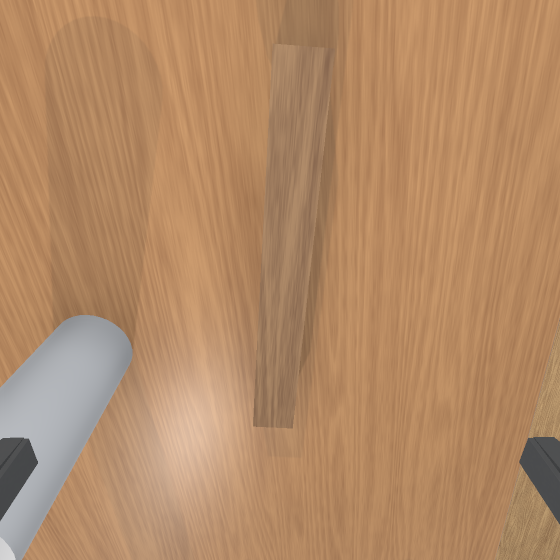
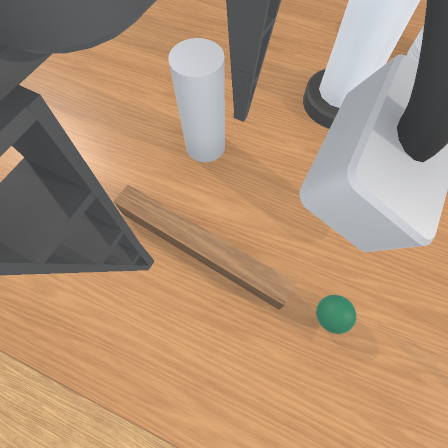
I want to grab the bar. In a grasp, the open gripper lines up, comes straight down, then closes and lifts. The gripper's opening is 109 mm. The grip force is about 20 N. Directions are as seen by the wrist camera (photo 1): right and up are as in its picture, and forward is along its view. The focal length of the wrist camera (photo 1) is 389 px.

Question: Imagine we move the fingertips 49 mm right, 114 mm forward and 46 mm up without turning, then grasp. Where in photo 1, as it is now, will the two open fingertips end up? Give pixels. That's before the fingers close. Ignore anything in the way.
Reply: (268, 265) and (479, 265)

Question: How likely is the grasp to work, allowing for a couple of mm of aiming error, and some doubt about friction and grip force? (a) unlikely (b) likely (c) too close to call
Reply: a

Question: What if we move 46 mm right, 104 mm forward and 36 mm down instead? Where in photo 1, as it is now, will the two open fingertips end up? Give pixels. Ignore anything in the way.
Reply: (262, 429) and (483, 429)

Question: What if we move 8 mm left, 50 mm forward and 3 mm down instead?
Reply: (102, 395) and (411, 394)
